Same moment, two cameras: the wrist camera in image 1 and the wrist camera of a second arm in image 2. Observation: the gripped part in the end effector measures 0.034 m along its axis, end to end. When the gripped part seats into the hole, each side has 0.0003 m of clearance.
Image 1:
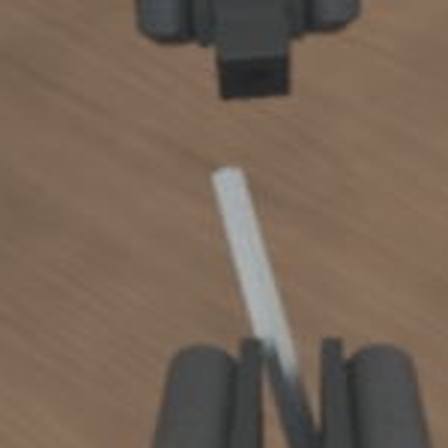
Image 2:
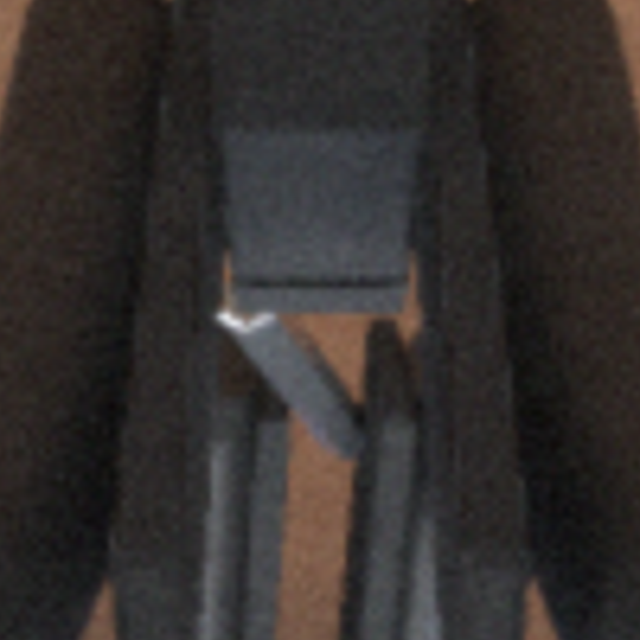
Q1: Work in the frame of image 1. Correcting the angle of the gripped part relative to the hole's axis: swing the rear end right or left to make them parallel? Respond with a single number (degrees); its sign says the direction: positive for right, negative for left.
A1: -10

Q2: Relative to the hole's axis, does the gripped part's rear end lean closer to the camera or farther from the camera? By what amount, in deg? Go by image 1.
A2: 0°

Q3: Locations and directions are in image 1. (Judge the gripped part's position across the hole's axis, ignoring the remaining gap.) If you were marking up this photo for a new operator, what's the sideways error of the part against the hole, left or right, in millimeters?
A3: Left, 3.9 mm

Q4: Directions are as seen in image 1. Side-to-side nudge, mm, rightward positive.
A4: 3.9 mm
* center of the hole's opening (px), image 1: (254, 78)
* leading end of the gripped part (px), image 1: (226, 174)
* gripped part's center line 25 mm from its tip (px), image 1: (288, 393)
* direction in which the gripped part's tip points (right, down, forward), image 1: [-0.27, -0.81, 0.52]
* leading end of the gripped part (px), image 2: (246, 298)
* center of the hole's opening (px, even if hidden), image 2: (320, 230)
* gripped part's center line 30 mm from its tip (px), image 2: (339, 425)
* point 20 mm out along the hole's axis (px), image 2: (320, 335)
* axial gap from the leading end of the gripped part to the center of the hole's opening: 12.0 mm
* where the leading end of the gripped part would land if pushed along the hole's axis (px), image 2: (239, 231)
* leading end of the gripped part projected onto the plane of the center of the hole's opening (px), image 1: (219, 81)

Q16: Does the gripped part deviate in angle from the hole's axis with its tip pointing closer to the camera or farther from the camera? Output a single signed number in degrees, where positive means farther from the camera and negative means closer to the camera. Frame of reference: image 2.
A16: 1
